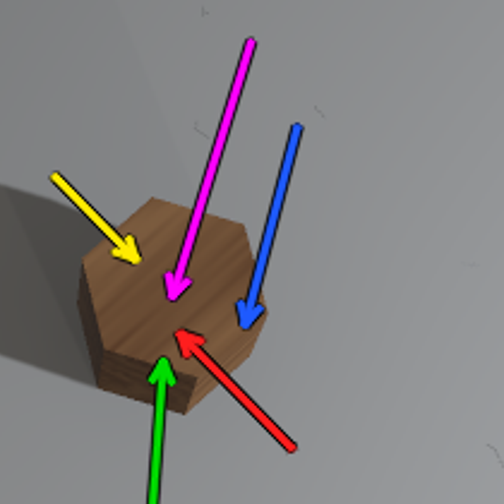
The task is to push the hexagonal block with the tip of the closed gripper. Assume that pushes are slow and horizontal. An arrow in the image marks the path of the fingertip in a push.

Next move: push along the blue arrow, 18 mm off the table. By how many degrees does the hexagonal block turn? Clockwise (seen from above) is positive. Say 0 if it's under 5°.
30
